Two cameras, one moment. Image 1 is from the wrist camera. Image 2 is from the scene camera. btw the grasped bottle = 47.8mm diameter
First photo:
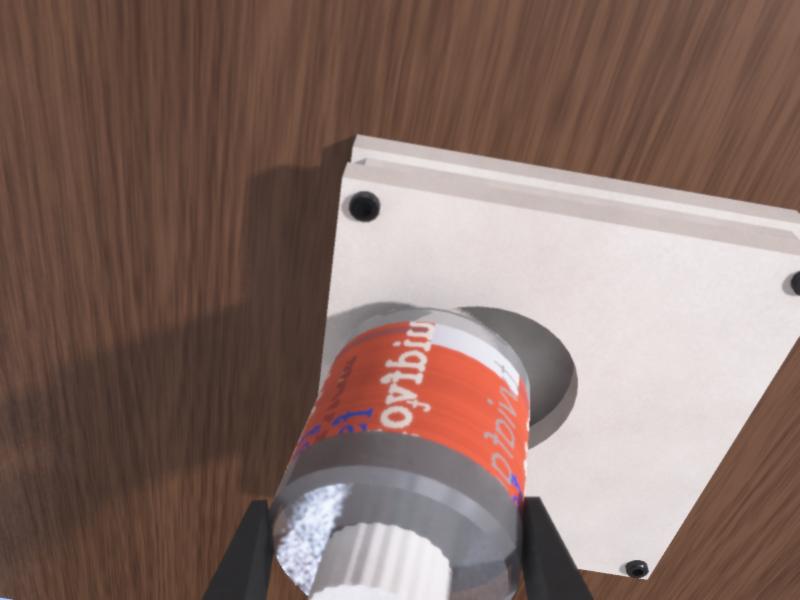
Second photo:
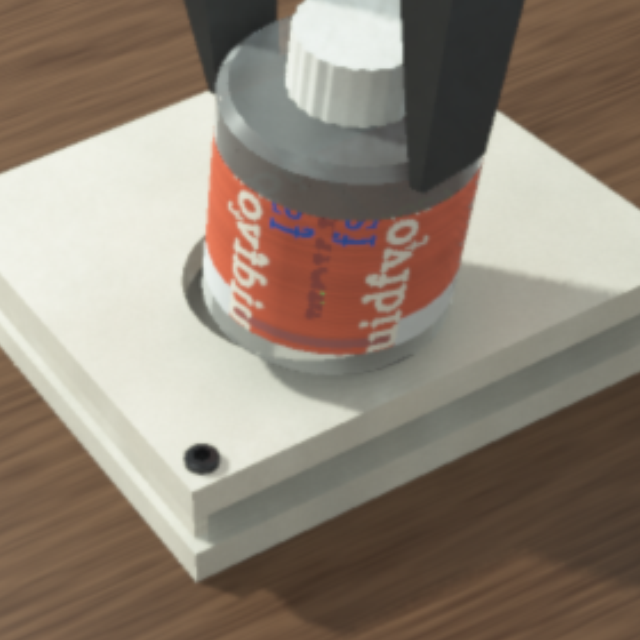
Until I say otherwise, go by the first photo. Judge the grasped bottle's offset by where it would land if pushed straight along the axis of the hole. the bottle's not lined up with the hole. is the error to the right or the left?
to the left

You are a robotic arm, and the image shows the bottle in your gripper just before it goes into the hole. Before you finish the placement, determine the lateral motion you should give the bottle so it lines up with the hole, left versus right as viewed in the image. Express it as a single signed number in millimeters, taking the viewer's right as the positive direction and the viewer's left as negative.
+10.6 mm

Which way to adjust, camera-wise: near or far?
Far.

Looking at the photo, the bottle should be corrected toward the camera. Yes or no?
No

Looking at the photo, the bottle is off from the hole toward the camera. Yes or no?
Yes

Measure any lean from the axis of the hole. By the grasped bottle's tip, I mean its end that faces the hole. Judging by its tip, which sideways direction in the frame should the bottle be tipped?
Left

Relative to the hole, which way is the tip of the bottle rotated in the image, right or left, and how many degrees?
Right, 7 degrees

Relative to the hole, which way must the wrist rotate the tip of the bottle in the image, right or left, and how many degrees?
Left, 7 degrees
